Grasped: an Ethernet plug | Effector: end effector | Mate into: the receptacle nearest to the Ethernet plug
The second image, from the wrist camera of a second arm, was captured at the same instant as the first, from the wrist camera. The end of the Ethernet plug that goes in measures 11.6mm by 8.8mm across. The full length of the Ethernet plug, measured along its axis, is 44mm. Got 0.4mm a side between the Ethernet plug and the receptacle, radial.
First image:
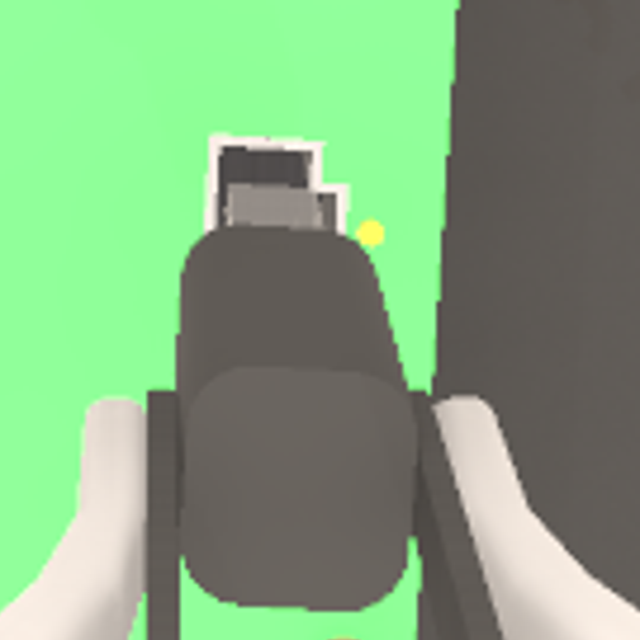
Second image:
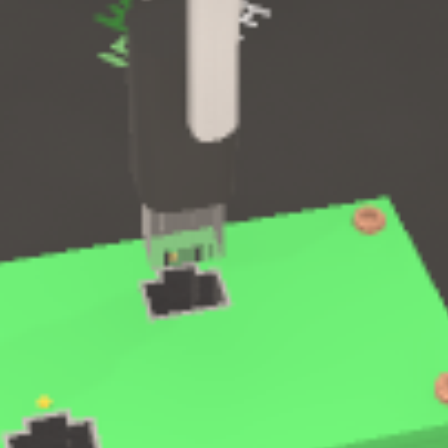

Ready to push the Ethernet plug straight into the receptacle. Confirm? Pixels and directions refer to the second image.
Yes. It's lined up and straight, so guide it straight in.
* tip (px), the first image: x=266, y=261
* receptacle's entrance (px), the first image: x=261, y=225
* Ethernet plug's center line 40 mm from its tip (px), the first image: x=295, y=464
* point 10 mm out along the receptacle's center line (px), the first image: x=266, y=263
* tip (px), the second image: x=183, y=250
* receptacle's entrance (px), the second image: x=184, y=294
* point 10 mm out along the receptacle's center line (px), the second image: x=184, y=252
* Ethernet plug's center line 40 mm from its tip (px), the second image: x=181, y=46
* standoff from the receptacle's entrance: 10.3 mm
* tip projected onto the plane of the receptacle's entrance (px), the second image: x=183, y=294
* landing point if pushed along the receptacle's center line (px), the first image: x=261, y=221

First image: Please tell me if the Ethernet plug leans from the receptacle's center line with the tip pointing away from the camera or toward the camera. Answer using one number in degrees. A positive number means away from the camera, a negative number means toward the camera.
0
